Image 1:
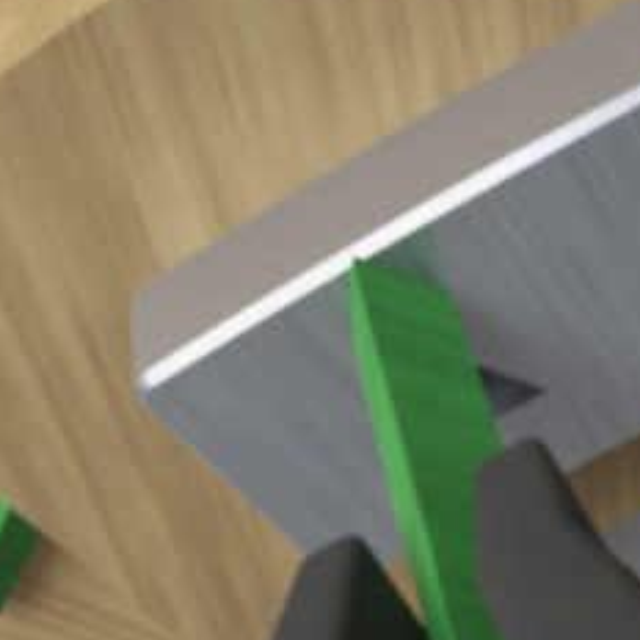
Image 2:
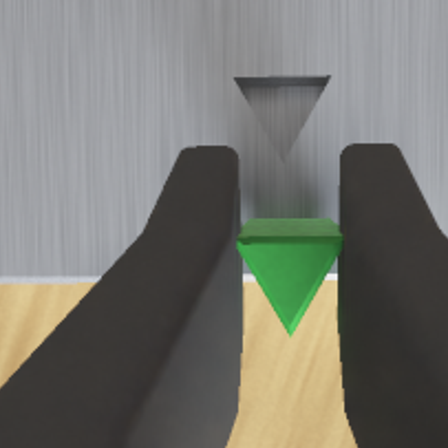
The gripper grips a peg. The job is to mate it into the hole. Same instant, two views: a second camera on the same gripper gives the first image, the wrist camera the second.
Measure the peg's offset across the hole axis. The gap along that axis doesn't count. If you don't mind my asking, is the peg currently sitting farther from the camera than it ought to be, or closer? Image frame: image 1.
closer
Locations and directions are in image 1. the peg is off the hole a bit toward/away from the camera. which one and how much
toward, 18.8 mm
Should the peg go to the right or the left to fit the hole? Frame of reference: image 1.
It should go to the right.
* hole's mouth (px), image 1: (477, 398)
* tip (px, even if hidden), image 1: (383, 292)
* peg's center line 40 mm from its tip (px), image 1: (464, 573)
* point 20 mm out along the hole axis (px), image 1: (519, 525)
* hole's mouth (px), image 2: (282, 105)
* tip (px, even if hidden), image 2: (289, 241)
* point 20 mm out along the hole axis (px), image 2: (282, 91)
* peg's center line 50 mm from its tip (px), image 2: (290, 268)
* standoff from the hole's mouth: 0.2 mm
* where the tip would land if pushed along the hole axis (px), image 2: (289, 241)
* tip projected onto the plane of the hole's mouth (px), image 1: (382, 290)
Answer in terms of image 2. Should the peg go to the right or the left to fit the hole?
It should go to the left.
